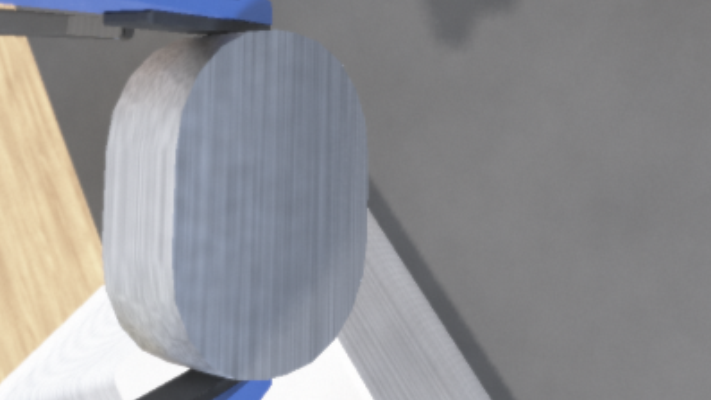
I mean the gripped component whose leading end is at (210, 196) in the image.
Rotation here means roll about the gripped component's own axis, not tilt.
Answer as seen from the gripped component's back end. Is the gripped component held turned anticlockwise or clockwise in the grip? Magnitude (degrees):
Clockwise, 4°
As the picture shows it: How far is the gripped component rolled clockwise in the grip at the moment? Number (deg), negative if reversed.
4
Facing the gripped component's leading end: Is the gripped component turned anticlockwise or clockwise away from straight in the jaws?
Anticlockwise
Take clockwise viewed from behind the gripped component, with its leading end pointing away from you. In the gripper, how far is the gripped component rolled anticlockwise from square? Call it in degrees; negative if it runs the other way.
-4
